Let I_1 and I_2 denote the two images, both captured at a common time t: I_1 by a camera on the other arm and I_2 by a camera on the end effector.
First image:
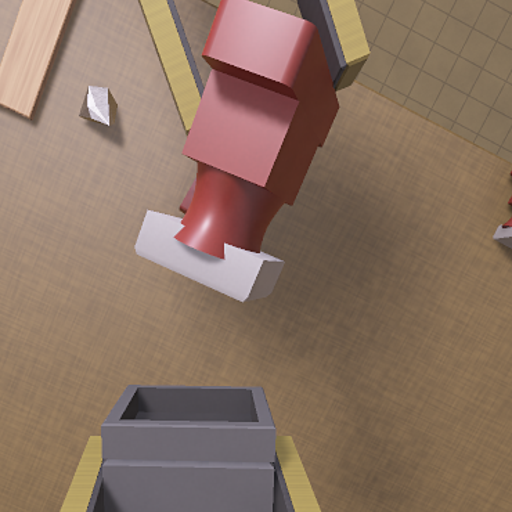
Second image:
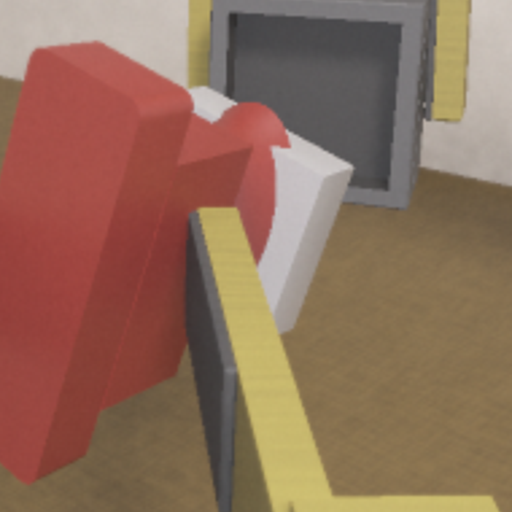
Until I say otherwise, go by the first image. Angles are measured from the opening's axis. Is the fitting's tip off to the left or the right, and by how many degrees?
The left, 21.3°

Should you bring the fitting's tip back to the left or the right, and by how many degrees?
The right, 21.3°

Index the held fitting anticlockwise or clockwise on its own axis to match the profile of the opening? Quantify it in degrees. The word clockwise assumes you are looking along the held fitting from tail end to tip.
15.9° anticlockwise

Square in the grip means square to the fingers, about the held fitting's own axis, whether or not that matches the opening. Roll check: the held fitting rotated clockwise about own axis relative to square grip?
yes

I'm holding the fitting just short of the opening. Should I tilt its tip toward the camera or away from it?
Toward the camera.

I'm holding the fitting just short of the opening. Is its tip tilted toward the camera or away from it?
Away from the camera.

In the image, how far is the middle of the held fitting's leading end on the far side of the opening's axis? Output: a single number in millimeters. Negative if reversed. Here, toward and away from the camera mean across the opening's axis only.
+9.3

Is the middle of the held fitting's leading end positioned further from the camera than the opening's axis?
yes
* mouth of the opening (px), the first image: (191, 402)
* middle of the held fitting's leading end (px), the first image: (205, 277)
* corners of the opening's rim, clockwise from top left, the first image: (137, 387), (251, 389), (259, 422), (119, 419)
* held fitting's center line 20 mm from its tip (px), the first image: (240, 190)
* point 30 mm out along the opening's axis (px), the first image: (192, 266)
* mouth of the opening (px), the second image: (308, 101)
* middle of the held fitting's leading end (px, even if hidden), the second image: (253, 203)
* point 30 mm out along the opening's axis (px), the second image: (271, 150)
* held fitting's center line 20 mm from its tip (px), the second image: (170, 230)
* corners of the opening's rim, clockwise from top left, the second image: (228, 11), (402, 23), (388, 191), (222, 171)
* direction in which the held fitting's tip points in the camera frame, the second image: [0.68, -0.13, 0.72]
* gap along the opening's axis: 27.5 mm
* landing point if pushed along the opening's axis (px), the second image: (289, 152)
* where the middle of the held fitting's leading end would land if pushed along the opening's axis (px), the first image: (204, 393)

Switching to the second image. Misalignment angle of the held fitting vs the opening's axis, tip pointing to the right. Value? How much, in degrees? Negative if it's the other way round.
+21.4

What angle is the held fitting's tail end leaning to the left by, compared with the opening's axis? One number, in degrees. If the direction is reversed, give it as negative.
+21.4

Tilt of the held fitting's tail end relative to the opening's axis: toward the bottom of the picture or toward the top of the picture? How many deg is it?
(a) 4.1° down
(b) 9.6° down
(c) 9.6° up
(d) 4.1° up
d

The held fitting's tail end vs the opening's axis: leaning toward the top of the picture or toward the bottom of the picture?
up
